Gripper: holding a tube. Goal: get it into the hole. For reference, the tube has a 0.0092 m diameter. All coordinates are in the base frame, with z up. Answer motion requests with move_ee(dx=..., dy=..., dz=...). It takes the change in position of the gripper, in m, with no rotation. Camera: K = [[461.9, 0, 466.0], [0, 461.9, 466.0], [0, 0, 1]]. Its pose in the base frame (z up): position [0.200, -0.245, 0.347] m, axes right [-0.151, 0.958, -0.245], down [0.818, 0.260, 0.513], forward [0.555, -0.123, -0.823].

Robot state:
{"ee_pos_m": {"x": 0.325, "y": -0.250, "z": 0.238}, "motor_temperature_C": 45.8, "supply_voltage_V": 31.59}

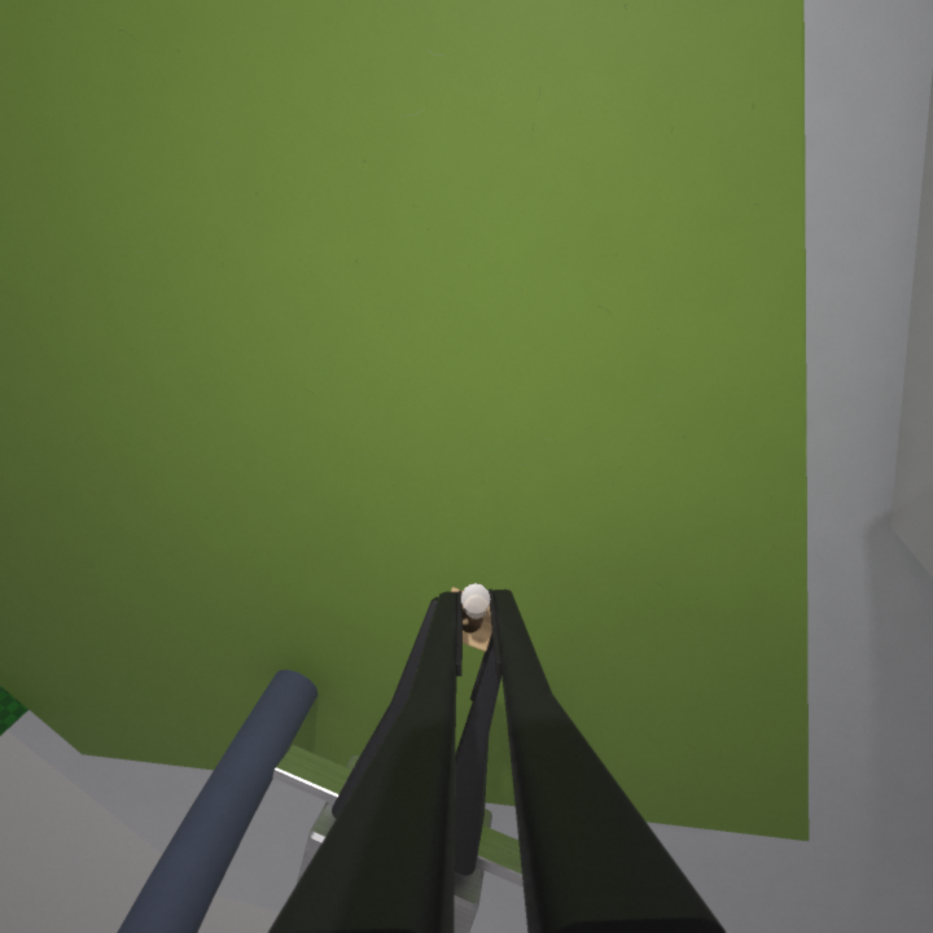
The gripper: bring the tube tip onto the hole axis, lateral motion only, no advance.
move_ee(dx=0.003, dy=-0.001, dz=0.004)
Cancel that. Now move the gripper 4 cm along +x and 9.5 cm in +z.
move_ee(dx=0.040, dy=0.000, dz=0.095)
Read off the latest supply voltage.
31.59 V
